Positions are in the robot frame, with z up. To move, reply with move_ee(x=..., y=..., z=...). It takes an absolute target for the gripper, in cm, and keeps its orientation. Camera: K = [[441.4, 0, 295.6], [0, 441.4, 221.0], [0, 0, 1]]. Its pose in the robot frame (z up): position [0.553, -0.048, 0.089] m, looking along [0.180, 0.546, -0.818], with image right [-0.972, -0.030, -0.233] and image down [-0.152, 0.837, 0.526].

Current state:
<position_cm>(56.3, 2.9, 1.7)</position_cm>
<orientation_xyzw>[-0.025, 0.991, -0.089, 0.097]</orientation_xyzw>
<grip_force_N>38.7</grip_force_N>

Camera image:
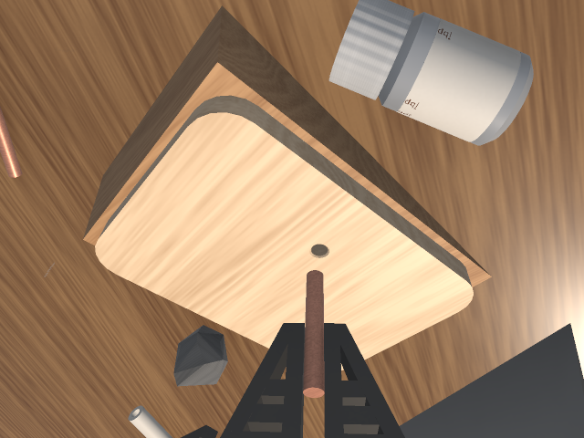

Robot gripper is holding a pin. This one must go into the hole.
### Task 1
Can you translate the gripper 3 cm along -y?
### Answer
move_ee(x=56.3, y=-0.1, z=1.7)
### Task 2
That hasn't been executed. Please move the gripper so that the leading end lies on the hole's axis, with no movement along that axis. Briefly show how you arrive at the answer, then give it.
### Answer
Now at (56.3, 2.9, 1.7)
Move by (-0.1, 0.3, -0.1)
x: 56.3 - 0.1 = 56.2
y: 2.9 + 0.3 = 3.2
z: 1.7 - 0.1 = 1.6
Answer: move_ee(x=56.2, y=3.2, z=1.6)
